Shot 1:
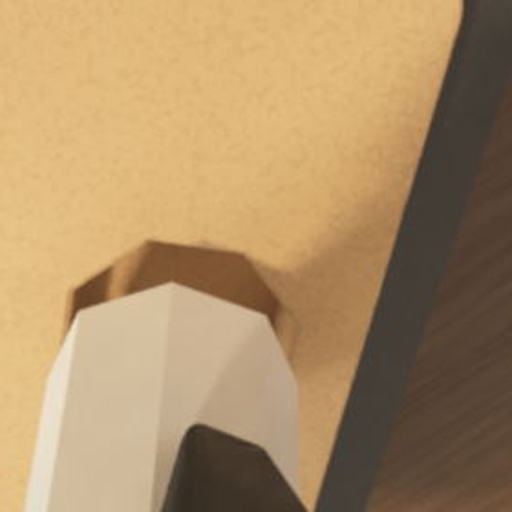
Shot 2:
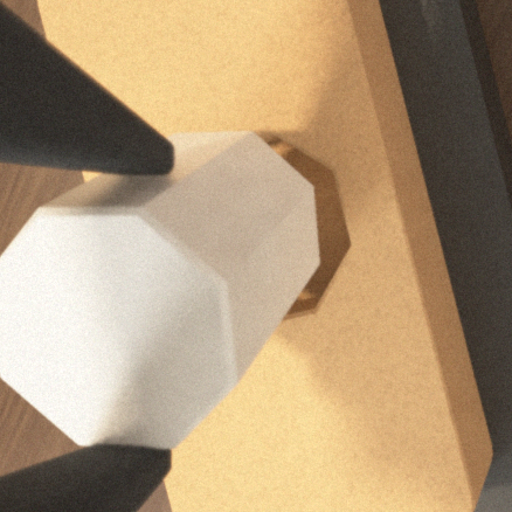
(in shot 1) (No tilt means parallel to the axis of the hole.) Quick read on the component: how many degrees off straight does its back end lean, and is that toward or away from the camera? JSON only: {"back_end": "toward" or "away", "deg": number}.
{"back_end": "away", "deg": 12}
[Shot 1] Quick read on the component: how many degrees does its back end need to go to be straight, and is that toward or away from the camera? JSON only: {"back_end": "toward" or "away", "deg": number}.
{"back_end": "toward", "deg": 12}
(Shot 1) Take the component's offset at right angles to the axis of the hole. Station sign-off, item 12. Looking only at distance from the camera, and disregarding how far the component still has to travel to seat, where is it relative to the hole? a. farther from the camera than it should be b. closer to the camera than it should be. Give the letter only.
b
